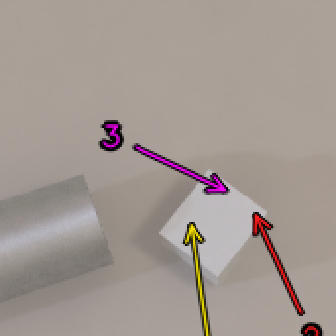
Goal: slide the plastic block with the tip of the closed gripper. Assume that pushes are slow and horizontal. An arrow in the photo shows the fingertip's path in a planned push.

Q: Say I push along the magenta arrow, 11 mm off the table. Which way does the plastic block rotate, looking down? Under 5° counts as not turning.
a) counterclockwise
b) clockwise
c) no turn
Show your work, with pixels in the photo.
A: The push goes from (135, 147) to (224, 189).
In the photo, it goes mostly right.
The center of mass is at (214, 228).
The push's line passes above the center of mass.
Pushing right, above the center of mass, turns it clockwise.
Answer: b
